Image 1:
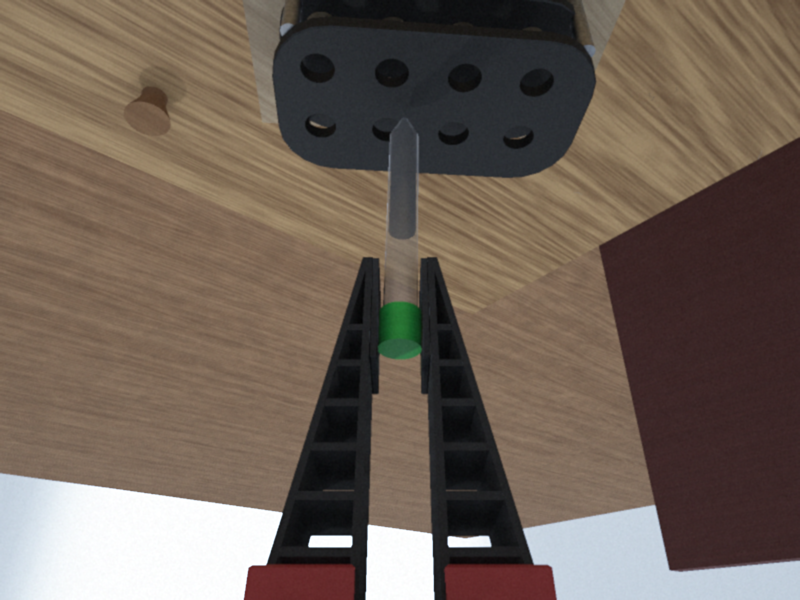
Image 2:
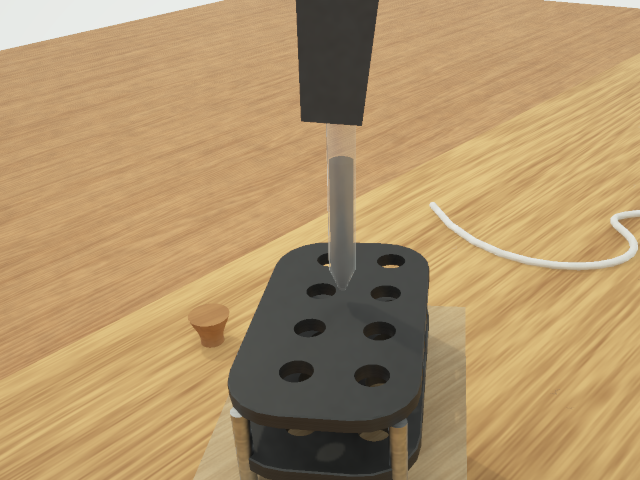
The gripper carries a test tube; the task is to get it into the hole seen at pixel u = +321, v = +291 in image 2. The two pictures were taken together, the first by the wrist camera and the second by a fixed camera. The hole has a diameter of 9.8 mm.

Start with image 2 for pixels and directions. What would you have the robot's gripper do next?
Swing the test tube's rear end 2° to the left, pivoting on its tip. Move the test tube 0.0069 m to the left and 0.0061 m away from the viewer. Then slide it straight in.
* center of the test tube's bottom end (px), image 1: (404, 120)
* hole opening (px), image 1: (387, 129)
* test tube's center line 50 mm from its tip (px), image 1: (401, 251)
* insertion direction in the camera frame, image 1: [0.00, -0.86, 0.52]
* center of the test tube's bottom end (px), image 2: (342, 288)
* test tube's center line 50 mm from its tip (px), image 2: (340, 138)
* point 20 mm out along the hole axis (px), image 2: (317, 236)
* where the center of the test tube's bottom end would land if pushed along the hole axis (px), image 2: (343, 299)
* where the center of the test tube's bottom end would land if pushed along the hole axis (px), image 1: (404, 111)
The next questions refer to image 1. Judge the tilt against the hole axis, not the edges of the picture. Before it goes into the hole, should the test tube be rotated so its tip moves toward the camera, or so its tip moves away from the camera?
It should be rotated so its tip moves toward the camera.
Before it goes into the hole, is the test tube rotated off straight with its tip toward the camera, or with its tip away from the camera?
It's rotated with its tip away from the camera.
